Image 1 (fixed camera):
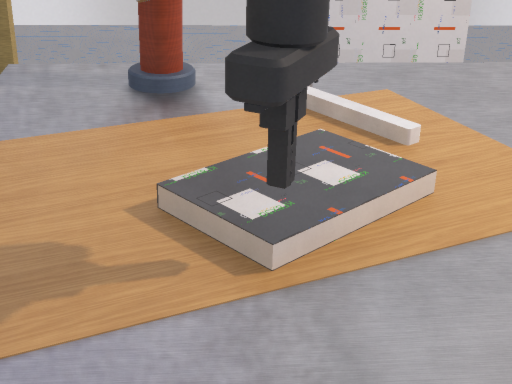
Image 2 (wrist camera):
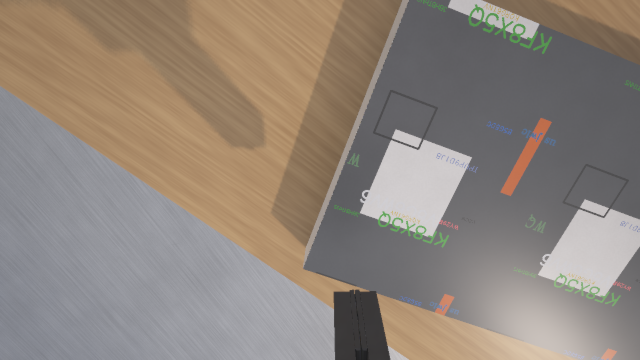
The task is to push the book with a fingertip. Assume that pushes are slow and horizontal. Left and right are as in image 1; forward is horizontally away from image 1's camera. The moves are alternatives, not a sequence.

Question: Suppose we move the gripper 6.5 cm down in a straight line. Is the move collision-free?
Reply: No

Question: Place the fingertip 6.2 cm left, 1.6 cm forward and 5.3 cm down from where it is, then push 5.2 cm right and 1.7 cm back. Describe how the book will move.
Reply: It slides, and turns counterclockwise by about 15° (seen from above).

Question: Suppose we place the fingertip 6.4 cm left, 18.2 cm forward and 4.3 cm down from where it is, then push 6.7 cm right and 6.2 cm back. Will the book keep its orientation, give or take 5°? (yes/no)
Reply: yes

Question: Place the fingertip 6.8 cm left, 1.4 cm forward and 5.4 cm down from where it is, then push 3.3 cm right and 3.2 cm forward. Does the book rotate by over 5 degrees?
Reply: No.

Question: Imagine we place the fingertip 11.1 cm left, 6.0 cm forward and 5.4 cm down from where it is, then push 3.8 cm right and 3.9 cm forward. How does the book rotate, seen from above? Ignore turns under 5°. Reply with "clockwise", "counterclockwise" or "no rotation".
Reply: clockwise

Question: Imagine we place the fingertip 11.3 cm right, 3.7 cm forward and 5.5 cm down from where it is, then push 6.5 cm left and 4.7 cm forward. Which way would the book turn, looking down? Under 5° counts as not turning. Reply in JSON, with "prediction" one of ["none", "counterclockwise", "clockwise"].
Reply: {"prediction": "none"}

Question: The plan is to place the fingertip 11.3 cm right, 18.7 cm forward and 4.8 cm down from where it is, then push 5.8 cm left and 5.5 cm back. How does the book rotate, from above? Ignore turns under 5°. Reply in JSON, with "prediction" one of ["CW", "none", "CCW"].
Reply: {"prediction": "none"}

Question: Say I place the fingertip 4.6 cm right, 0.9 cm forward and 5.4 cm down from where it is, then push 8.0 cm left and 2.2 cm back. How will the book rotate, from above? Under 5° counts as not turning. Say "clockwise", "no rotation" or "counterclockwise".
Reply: clockwise

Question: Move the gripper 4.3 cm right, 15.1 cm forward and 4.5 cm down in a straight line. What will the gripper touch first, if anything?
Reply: The book

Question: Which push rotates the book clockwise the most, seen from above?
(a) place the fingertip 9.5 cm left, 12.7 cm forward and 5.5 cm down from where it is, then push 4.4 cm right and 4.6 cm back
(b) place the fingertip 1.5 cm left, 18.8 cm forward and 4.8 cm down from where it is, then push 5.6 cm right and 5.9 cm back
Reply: (b)

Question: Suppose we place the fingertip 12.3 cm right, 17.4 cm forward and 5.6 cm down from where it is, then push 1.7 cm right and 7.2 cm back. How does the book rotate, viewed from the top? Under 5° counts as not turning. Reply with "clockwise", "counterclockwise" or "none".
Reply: clockwise

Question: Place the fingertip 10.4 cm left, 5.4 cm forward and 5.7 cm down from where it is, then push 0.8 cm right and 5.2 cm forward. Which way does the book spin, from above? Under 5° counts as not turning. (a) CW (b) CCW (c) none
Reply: a
